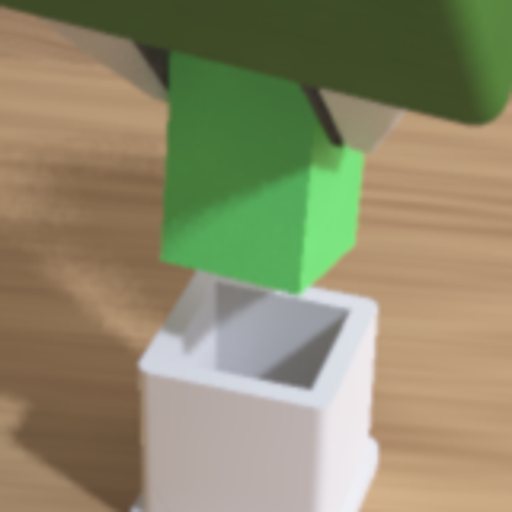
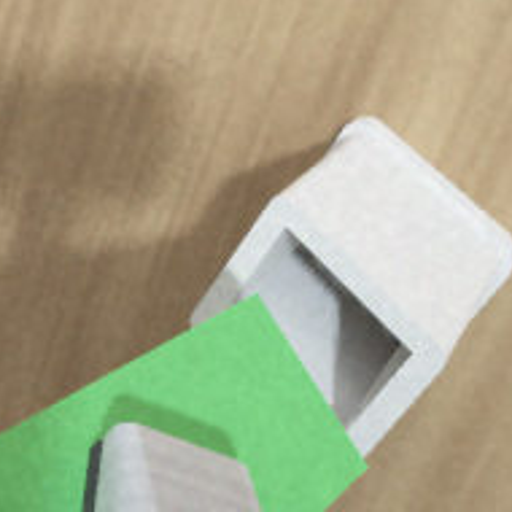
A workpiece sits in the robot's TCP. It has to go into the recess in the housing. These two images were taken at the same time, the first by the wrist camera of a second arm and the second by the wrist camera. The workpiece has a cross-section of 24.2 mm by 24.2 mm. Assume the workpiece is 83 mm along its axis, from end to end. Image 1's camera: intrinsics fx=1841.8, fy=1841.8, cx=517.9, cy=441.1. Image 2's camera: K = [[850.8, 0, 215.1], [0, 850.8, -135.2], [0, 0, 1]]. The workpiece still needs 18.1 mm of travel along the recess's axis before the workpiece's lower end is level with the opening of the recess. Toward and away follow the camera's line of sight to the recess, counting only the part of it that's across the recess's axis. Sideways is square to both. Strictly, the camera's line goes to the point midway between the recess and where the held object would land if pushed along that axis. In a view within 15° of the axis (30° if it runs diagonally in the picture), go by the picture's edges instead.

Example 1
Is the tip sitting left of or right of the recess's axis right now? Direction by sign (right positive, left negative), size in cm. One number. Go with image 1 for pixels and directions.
-0.06
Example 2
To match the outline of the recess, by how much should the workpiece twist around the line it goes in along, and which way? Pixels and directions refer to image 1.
Anticlockwise, 6.5°.
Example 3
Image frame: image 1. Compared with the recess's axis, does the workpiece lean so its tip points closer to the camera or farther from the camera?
Closer
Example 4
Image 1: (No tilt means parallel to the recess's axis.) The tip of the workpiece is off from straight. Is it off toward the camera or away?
toward
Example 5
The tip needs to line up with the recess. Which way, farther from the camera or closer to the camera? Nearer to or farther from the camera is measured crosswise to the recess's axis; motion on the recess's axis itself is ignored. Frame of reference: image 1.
Farther
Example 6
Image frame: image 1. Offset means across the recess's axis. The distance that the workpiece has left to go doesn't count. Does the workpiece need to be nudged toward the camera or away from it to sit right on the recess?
Away from it
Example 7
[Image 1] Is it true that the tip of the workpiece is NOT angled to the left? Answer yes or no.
no
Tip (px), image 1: (259, 253)
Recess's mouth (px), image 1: (262, 334)
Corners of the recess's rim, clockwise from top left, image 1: (215, 281), (352, 309), (311, 391), (166, 360)
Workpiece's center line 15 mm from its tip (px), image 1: (266, 168)
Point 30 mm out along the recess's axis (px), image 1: (265, 184)
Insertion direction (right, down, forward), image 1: [-0.10, 0.78, 0.62]
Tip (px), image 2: (261, 419)
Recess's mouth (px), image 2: (306, 339)
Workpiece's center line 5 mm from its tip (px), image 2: (239, 435)
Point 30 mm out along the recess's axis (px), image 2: (203, 459)
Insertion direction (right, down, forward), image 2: [0.53, -0.05, 0.85]
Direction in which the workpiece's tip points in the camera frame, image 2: [0.64, 0.05, 0.76]
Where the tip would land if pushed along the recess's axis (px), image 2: (317, 350)
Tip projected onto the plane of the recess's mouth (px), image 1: (258, 341)
